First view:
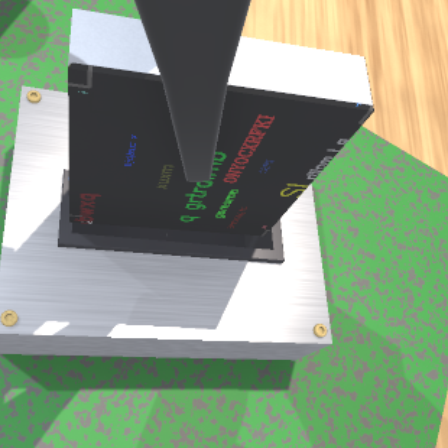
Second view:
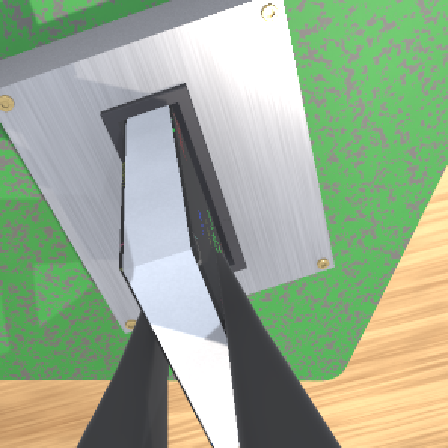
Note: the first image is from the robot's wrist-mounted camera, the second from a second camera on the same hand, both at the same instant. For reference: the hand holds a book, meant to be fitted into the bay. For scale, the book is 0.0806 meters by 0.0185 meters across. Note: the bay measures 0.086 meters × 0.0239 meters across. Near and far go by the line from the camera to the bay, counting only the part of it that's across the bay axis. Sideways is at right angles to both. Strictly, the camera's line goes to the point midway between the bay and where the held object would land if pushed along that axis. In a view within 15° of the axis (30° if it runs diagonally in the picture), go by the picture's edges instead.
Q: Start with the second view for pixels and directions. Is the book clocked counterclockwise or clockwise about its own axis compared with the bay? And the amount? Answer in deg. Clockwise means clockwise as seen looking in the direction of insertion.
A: 0.0°
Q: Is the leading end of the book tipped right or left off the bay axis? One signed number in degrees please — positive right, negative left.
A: 1.5
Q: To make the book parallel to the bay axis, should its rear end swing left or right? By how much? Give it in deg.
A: Right, 1.5°
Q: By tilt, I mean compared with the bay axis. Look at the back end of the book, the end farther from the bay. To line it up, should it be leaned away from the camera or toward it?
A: Away
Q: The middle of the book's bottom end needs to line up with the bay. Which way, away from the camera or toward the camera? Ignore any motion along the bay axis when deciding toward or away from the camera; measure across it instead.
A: Away
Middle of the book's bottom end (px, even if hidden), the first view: [170, 210]
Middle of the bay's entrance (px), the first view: [177, 216]
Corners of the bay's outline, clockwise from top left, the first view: [75, 180], [269, 201], [273, 249], [71, 233]
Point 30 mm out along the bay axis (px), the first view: [196, 180]
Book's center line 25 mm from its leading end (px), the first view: [182, 180]
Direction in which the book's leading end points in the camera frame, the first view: [-0.23, 0.35, 0.91]
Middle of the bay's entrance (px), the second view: [182, 201]
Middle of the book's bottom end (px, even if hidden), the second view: [181, 199]
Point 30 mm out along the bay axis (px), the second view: [191, 245]
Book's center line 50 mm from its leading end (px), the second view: [193, 277]
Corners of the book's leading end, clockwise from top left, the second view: [126, 120], [169, 106], [226, 264], [191, 274]
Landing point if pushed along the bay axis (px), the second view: [180, 193]
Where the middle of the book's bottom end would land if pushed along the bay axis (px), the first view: [168, 214]
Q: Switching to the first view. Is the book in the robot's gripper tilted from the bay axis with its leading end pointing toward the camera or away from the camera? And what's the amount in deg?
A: Away, 2.0°
